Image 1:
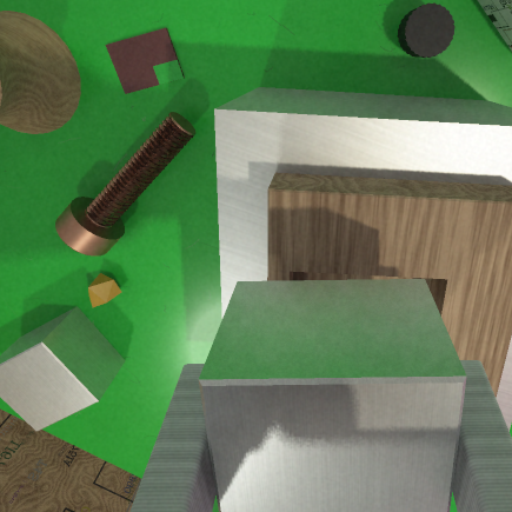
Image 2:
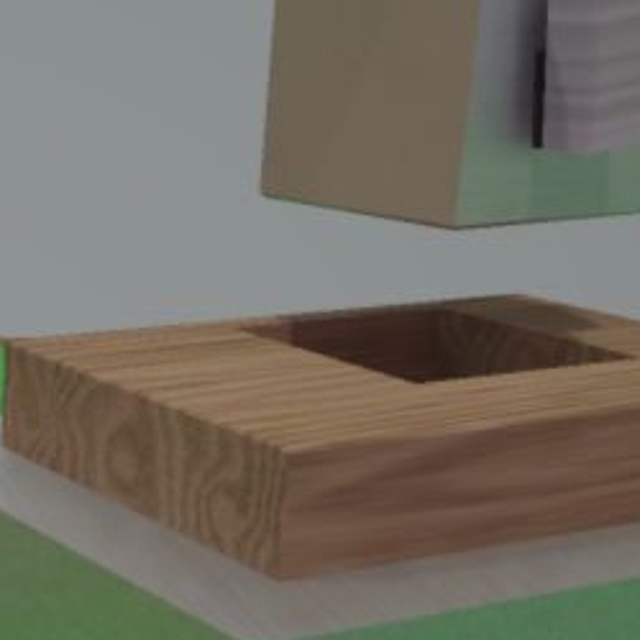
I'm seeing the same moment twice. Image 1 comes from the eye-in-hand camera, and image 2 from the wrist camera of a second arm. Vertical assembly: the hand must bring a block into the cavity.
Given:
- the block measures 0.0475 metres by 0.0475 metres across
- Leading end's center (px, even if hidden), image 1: (332, 355)
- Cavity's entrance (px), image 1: (362, 341)
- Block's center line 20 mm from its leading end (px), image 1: (332, 409)
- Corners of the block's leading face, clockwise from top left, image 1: (241, 282), (421, 280), (411, 418), (254, 420)
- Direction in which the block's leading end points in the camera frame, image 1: [0.00, -0.37, 0.93]
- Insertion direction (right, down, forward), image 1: [0.00, -0.37, 0.93]
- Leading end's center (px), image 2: (449, 205)
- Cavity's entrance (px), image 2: (430, 342)
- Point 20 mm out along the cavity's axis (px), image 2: (443, 227)
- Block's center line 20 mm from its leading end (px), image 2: (463, 89)
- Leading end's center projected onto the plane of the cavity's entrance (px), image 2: (435, 326)
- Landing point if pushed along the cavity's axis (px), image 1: (331, 312)

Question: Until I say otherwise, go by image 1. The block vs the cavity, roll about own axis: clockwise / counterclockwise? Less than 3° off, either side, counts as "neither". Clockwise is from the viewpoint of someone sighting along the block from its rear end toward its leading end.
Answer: Counterclockwise

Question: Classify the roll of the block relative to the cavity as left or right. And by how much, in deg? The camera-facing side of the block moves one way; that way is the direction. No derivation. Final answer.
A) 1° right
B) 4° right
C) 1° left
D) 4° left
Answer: D

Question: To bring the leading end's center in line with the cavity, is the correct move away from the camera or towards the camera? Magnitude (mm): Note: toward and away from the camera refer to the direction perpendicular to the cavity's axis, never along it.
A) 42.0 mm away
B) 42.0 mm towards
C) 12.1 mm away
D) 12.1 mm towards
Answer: C

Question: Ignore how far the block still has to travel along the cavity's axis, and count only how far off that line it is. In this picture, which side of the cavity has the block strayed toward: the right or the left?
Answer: It has strayed toward the left.

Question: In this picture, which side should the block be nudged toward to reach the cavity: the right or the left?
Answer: It should be nudged toward the right.

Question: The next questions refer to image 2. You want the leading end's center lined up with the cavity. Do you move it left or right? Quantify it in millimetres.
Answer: 0.5 mm left
